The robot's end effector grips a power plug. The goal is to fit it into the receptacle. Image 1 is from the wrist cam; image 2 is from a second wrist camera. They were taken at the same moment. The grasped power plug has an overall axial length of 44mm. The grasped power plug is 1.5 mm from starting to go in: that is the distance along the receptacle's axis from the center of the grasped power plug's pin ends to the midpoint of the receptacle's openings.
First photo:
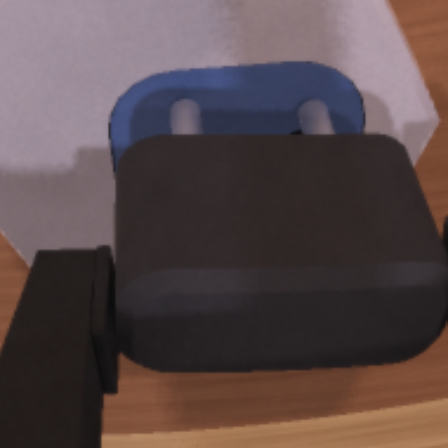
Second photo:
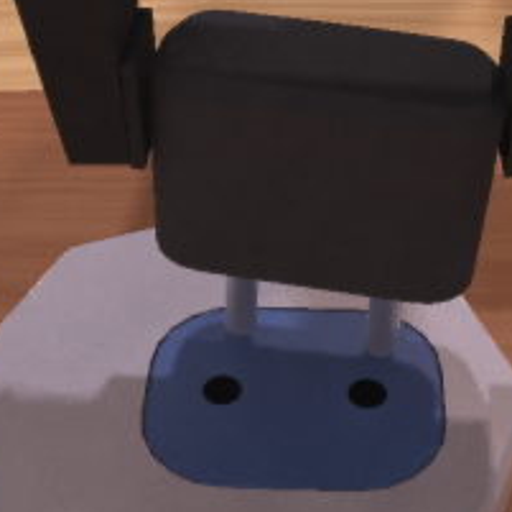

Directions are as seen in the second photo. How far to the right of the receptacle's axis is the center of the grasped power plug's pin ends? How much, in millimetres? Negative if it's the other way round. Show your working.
Tip at (310, 337), receptacle at (294, 392)
Gap along the axis ≈ 1.5 mm
Pushed straight in, it lands at (310, 344)
Its miss has a component of 15.3 px right
Scale that way ≈ 7.51 px/mm
Offset = 15.3 / 7.51 = 2.0 mm
=> 2.0

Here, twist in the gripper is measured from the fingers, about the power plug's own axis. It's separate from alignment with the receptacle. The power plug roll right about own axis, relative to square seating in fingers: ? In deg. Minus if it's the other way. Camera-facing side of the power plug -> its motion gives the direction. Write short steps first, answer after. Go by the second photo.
Across its tip, its midline runs from (226, 324) to (395, 349)
Square in the fingers, that would run from (224, 332) to (395, 341)
So it's rolled about 8° left
=> -8

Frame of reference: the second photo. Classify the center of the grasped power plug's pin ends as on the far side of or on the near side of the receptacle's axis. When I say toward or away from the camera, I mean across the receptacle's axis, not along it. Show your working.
The second photo: tip at (310, 337), receptacle at (294, 392)
The first photo: tip at (249, 109), receptacle at (238, 148)
Let g be the gap along the axis, d the offset away from the second photo's camera, and s the offset to the right in the second photo
s ≈ 2.0 mm
In the second photo it looks 7.4 mm out along the axis: 0.66 g + 0.75 d - 0.01 s = 7.4
In the first photo it looks -5.6 mm out along the axis: 0.63 g - 0.77 d + 0.01 s = -5.6
Solving: g = 1.5 mm, d = 8.5 mm
=> far side

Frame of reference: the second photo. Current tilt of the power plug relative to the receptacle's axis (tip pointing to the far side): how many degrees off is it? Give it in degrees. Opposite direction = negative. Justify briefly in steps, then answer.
Tip at (310, 337)
30 mm back along its center line: (323, 156)
If it were straight, that would be at (312, 155)
The difference has a component of 0.5 px to the near side
At about 5.08 px/mm, that's 0.5 / 5.08 = 0.1 mm
Its back end leans asin(0.1 / 30) = 0° that way
=> 0

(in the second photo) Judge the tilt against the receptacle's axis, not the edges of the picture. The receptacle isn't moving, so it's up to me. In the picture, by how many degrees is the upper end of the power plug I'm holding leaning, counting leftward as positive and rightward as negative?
-2°

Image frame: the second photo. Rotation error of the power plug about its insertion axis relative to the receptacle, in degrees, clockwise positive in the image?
+8

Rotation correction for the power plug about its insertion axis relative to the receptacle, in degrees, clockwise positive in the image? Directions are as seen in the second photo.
-8
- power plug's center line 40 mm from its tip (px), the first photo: (286, 309)
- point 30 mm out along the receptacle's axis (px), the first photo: (252, 289)
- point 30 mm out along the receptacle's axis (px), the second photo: (294, 212)
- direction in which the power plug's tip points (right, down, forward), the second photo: [-0.06, 0.76, 0.64]
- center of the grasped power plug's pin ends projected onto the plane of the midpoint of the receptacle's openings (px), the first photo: (248, 103)
